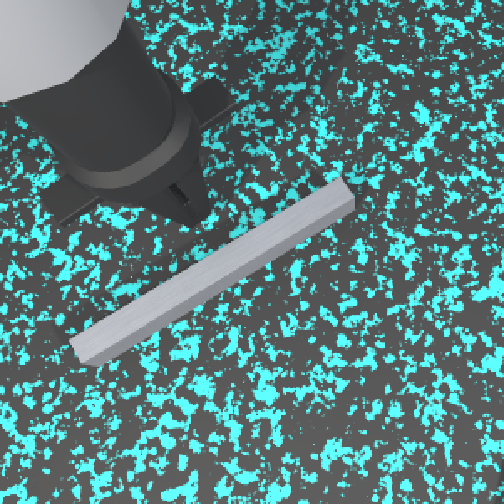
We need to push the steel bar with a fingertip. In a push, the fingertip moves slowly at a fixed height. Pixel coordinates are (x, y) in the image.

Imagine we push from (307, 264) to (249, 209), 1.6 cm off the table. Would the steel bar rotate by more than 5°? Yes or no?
Yes
